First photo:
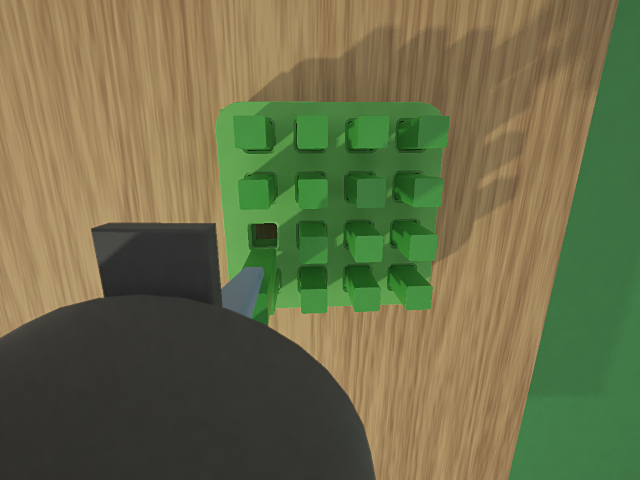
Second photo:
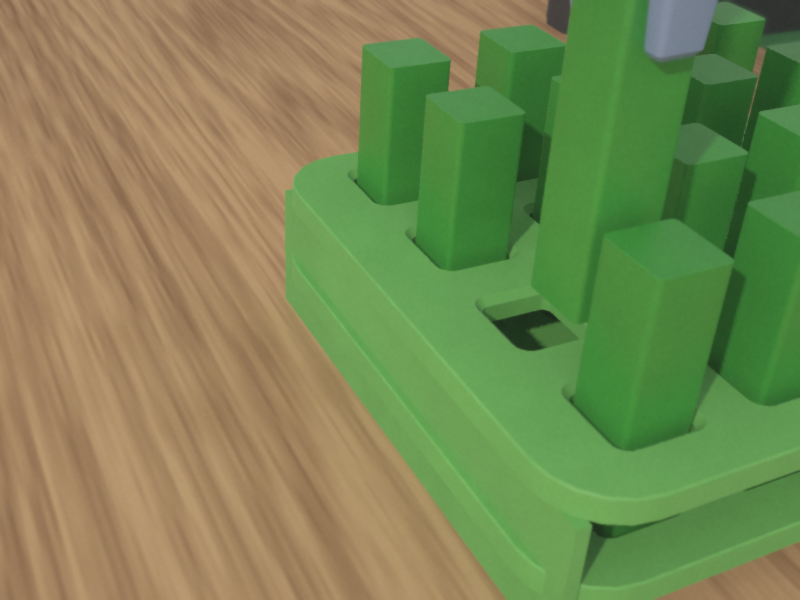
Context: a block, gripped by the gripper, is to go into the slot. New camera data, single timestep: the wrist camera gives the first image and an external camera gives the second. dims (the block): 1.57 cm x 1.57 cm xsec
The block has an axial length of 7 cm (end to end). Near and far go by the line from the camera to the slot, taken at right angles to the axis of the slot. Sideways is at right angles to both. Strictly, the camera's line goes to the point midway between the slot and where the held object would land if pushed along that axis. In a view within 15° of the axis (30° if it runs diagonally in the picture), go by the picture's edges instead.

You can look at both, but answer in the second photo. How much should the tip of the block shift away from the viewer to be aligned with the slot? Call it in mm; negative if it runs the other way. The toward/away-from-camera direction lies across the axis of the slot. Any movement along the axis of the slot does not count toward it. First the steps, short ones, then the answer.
The second photo: leading end at (586, 296), slot at (538, 315)
The first photo: leading end at (263, 260), slot at (263, 236)
Let g be the gap along the axis, d the offset away from the second photo's camera, and s the offset to the right in the second photo
s ≈ 8.5 mm
In the second photo it looks 4.7 mm out along the axis: 0.84 g + 0.54 d - 0.01 s = 4.7
In the first photo it looks 13.9 mm out along the axis: 0.28 g - 0.94 d + 0.22 s = 13.9
Solving: g = 11.7 mm, d = -9.3 mm
=> 9.3

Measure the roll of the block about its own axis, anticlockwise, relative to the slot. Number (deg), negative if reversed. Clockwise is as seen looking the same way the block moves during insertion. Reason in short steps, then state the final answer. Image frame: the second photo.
Across its leading end, its midline runs from (550, 304) to (620, 289)
Matched to the slot, that would run from (551, 304) to (619, 289)
So it's rolled about 1° clockwise
=> -1

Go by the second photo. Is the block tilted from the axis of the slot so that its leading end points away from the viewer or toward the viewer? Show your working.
If it were straight, the block would be seen about 58° from end-on
It's seen about 61° from end-on
Its back end leans 61 - 58 = 3° away from the viewer, so its leading end points toward the viewer
=> Toward
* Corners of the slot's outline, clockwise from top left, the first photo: (249, 224), (276, 223), (277, 248), (251, 249)
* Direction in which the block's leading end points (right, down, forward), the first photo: [-0.08, -0.23, 0.97]
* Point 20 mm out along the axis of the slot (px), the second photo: (551, 228)
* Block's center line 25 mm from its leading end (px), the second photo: (607, 173)
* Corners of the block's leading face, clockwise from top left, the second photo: (528, 284), (596, 270), (645, 309), (574, 325)
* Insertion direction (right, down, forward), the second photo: [-0.06, 0.84, 0.54]
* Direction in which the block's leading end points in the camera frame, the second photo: [-0.06, 0.86, 0.51]
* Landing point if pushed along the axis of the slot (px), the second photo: (576, 348)
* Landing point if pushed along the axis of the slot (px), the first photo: (266, 255)
